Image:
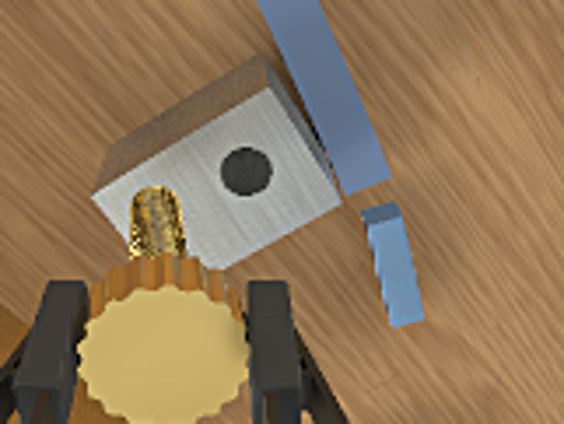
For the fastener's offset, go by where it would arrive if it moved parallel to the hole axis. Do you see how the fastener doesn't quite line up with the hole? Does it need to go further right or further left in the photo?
It needs to go further right.

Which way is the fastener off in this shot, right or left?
It's off to the left.

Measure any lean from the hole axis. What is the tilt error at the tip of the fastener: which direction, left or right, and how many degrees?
Left, 5°

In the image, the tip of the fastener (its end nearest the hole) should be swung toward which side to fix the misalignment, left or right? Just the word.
right

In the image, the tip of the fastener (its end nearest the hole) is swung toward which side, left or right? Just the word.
left
